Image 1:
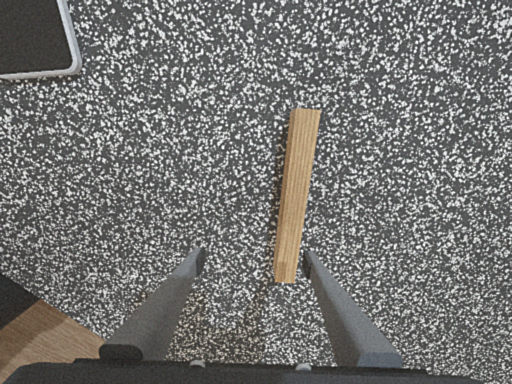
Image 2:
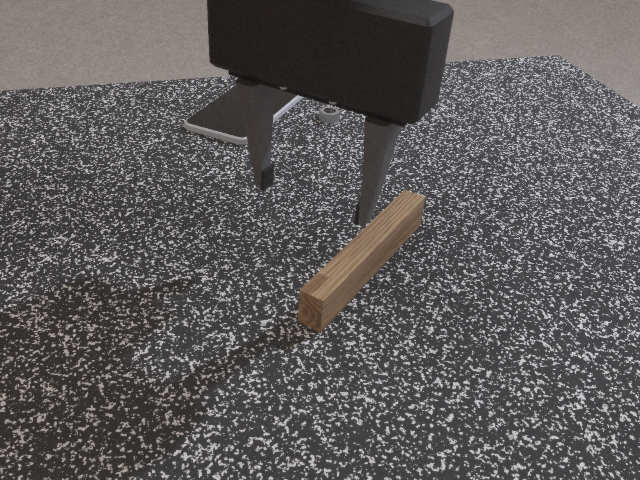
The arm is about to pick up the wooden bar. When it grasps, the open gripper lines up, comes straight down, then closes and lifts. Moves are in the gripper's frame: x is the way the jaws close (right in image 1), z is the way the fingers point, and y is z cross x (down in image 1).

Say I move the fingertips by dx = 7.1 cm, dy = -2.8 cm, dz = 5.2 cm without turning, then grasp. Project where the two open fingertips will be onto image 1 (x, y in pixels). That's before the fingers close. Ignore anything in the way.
(294, 198) and (370, 201)

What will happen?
A finger hits the wooden bar on the way in.

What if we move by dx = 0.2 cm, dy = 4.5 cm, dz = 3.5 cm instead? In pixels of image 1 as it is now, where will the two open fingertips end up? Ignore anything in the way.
(218, 275) and (292, 278)

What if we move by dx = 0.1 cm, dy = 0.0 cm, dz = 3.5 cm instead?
(216, 232) and (295, 234)

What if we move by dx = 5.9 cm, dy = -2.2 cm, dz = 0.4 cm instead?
(288, 227) and (387, 230)

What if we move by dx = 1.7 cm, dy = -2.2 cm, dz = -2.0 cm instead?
(225, 241) and (341, 244)

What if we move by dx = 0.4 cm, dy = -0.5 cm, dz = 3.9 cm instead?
(219, 224) and (297, 227)

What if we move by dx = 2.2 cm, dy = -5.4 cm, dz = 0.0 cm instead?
(236, 182) and (343, 185)
